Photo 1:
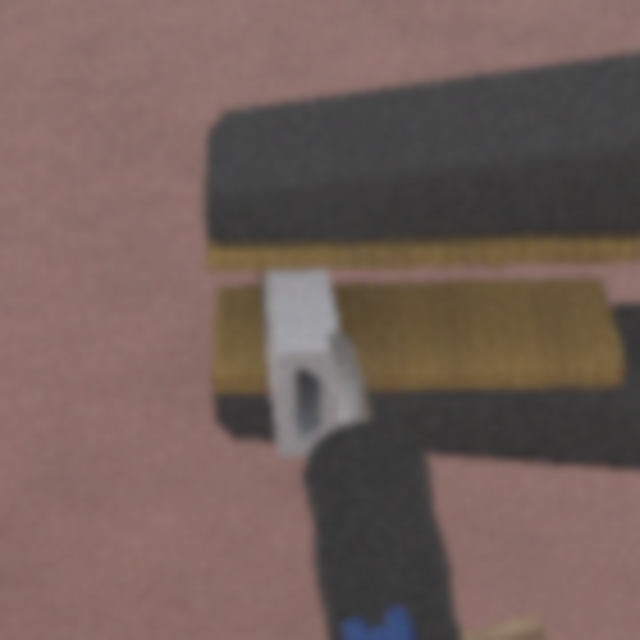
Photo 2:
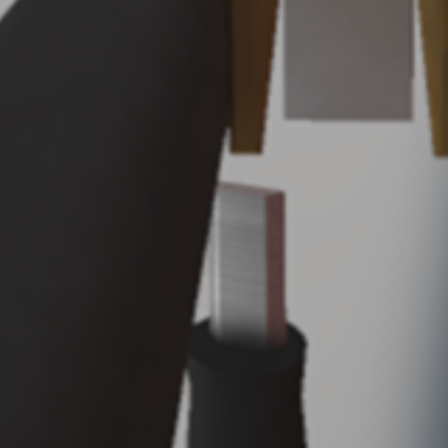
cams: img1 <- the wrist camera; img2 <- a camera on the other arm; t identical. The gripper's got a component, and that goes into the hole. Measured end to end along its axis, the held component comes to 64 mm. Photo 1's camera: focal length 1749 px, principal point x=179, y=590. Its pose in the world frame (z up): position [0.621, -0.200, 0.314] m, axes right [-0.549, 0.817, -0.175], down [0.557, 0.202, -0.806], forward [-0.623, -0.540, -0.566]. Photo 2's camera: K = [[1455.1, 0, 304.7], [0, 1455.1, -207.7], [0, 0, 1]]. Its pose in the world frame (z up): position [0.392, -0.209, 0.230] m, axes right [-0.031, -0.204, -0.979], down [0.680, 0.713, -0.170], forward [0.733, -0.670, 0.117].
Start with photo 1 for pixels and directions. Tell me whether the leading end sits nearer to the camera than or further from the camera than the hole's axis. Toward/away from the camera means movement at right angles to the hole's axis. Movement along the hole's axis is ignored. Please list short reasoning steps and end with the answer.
Photo 1: leading end at x=347, y=361, hole at x=309, y=404
Photo 2: leading end at x=243, y=188, hole at x=348, y=108
Let g be the gap along the axis, d the offset away from photo 1's camera, and s the offset to the right in photo 1
s ≈ 3.8 mm
In photo 1 it looks -3.1 mm out along the axis: 0.61 g + 0.79 d - 0.02 s = -3.1
In photo 2 it looks 7.2 mm out along the axis: 0.91 g + 0.05 d + 0.41 s = 7.2
Solving: g = 6.7 mm, d = -9.0 mm
Final answer: nearer
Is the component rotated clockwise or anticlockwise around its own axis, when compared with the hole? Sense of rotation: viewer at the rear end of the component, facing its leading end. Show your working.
Across its leading end, its midline runs from x=338, y=364 to x=356, y=358
Matched to the hole, that would run from x=337, y=362 to x=357, y=360
So it's rolled about 16° anticlockwise
Final answer: anticlockwise
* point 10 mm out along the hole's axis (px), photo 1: x=319, y=475
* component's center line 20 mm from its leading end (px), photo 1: x=373, y=518
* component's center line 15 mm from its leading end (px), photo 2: x=245, y=338
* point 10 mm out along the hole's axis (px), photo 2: x=347, y=209
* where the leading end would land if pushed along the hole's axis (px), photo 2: x=242, y=119
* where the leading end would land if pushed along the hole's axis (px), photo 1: x=339, y=315
